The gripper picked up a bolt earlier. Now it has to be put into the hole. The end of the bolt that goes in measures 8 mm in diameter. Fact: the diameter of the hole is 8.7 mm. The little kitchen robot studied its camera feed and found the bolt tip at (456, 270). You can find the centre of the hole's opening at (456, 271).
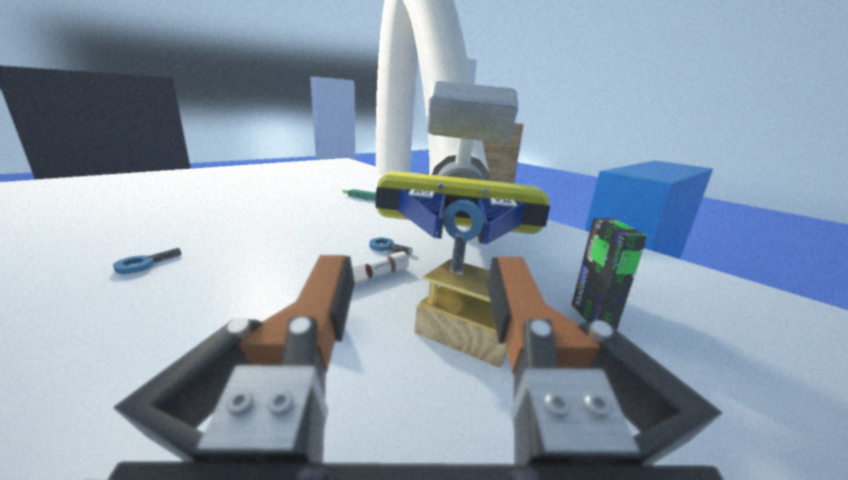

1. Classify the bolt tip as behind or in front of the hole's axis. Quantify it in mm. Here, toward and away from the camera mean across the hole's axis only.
In front, 0.1 mm
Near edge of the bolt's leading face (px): (456, 273)
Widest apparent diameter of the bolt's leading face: 12 px
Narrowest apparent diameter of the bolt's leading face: 5 px
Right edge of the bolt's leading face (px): (462, 271)
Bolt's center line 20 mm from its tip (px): (460, 240)
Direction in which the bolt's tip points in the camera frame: [-0.09, 0.94, 0.32]
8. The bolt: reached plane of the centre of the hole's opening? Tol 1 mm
Yes
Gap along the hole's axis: 0.2 mm
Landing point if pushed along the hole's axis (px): (456, 271)
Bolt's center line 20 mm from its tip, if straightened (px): (460, 240)
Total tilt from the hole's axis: 0 deg
